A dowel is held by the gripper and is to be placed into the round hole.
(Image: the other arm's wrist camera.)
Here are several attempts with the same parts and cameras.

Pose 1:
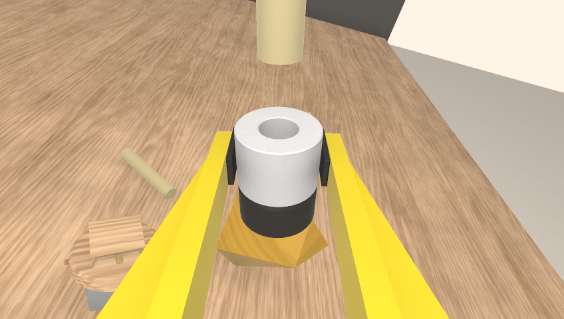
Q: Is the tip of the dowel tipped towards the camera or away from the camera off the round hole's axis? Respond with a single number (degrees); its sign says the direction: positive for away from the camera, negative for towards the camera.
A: 0

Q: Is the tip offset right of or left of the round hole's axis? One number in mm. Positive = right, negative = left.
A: 0

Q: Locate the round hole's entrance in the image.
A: [278, 127]

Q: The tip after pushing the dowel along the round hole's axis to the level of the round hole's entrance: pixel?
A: [278, 127]

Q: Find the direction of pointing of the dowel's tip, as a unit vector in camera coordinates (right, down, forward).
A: [-0.02, 0.79, 0.61]

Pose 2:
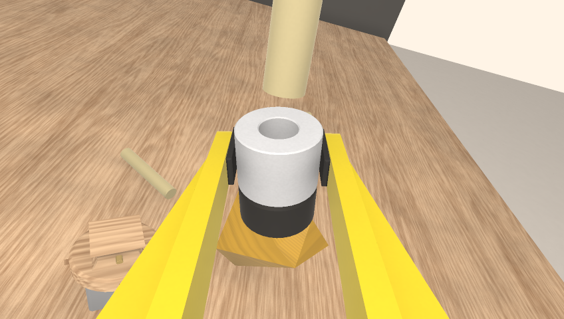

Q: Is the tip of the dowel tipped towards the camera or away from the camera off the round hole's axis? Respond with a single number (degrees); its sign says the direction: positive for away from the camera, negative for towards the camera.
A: -8

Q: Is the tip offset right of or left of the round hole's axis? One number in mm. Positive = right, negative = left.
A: 1

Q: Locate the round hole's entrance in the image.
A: [278, 127]

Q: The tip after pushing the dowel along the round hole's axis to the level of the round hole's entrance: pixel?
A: [282, 129]

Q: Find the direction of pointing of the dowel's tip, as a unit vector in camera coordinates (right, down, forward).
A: [-0.15, 0.86, 0.49]

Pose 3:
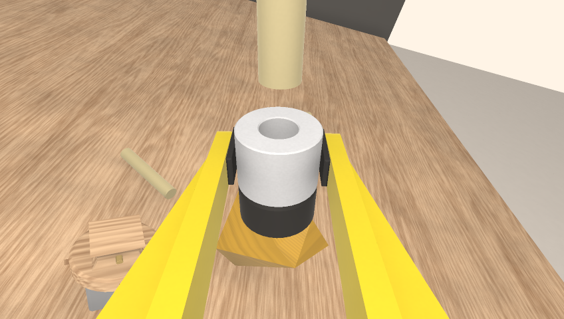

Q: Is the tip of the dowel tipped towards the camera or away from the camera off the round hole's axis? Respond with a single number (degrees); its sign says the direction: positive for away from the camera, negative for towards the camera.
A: 0

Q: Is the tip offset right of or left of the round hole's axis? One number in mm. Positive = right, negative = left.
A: 0

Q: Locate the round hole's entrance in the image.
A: [278, 127]

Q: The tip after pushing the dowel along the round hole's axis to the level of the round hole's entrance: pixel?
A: [279, 127]

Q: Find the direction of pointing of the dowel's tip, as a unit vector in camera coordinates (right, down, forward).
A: [-0.02, 0.79, 0.61]

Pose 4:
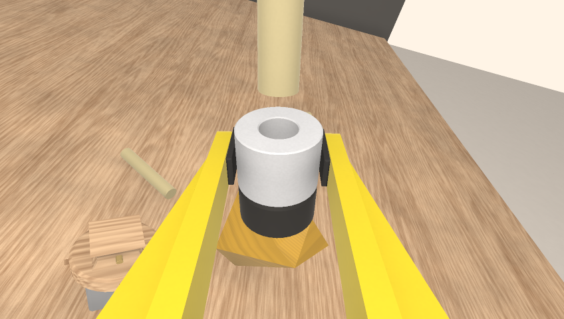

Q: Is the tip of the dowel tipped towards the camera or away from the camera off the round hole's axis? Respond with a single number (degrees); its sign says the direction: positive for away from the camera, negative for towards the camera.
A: -6

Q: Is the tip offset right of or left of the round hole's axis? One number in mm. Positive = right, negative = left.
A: 0

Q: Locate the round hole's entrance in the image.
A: [278, 127]

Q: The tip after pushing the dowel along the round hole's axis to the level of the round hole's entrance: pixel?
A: [277, 121]

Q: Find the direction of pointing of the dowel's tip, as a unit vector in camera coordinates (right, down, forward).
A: [-0.03, 0.86, 0.52]

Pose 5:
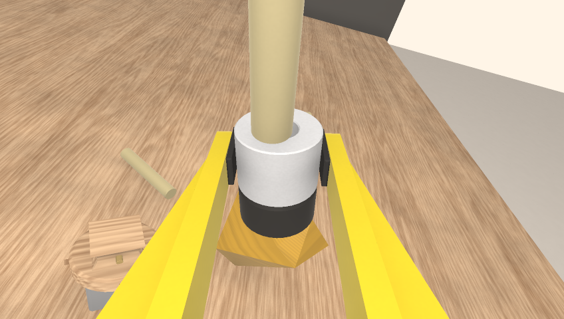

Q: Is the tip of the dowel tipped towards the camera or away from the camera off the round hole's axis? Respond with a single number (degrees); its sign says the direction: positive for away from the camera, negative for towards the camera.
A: 9

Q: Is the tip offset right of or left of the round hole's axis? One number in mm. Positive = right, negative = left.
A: -2

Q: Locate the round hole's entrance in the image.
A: [278, 127]

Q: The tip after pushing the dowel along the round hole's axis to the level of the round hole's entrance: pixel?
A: [271, 135]

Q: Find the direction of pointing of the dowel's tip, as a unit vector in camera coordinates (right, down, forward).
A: [-0.05, 0.69, 0.72]

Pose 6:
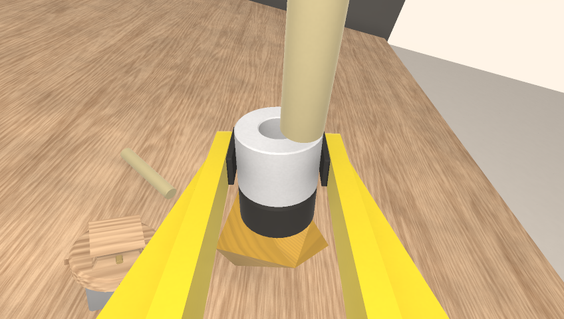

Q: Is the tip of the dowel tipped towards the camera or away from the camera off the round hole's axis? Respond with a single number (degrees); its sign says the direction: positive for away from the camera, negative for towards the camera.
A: 10

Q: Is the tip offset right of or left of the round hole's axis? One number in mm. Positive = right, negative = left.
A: 6

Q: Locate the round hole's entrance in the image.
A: [278, 127]

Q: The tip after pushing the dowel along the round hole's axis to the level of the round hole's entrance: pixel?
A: [300, 146]

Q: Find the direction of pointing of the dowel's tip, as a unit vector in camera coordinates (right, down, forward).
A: [-0.05, 0.67, 0.74]

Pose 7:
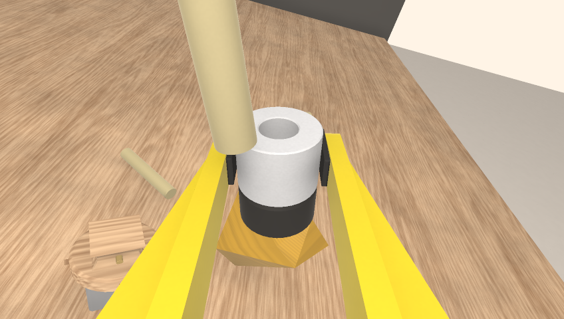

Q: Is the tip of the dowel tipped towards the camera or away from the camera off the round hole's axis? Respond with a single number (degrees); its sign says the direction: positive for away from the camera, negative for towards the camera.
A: -1

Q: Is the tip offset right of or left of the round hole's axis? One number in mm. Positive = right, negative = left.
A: -12

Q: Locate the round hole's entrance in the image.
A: [278, 127]

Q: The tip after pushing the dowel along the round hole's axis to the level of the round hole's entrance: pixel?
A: [236, 144]

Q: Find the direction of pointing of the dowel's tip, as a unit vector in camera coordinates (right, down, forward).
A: [0.09, 0.80, 0.60]

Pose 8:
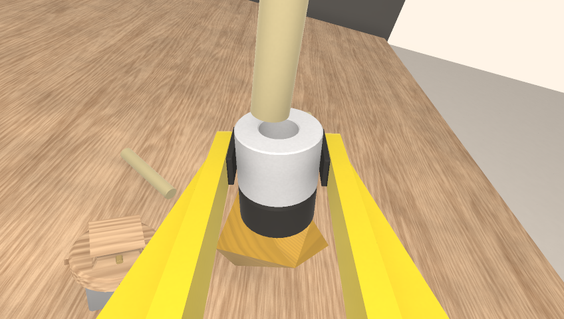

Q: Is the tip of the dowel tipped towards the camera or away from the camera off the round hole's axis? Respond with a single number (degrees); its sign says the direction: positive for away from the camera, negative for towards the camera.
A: 1

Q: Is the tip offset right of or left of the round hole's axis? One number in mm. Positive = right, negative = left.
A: -3

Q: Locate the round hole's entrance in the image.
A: [278, 127]

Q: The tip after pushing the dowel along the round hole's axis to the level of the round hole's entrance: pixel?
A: [270, 122]

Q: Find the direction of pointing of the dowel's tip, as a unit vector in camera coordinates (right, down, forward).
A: [-0.13, 0.77, 0.62]
